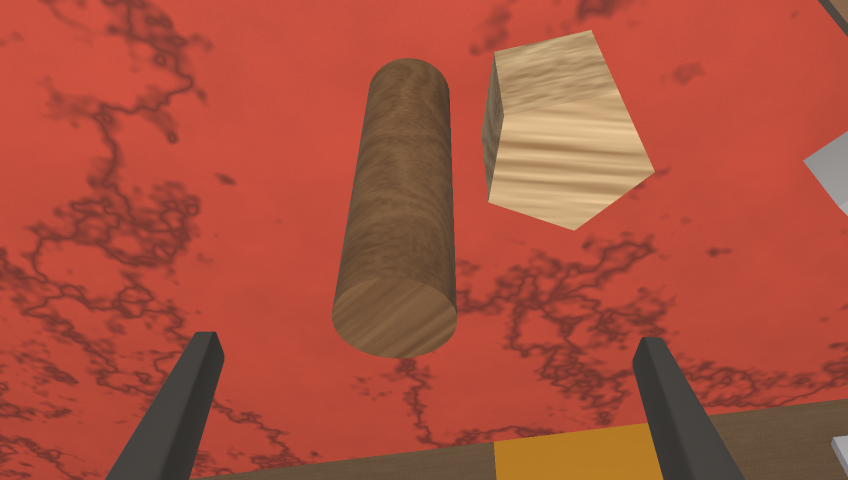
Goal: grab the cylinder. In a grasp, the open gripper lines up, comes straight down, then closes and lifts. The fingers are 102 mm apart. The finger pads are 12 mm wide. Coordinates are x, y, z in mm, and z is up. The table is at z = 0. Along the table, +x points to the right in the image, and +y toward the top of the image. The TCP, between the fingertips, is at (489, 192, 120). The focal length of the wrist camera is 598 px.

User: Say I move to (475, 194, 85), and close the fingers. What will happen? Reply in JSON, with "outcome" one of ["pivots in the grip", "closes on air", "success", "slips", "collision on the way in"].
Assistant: {"outcome": "success"}

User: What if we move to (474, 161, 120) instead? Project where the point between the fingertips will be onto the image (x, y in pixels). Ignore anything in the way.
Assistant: (374, 414)

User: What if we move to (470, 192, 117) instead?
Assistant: (354, 337)

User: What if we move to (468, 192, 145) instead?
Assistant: (330, 440)

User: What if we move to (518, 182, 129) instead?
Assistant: (548, 406)

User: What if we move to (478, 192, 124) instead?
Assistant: (381, 360)

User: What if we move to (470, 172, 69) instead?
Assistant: (371, 258)

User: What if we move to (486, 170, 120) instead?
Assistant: (418, 395)
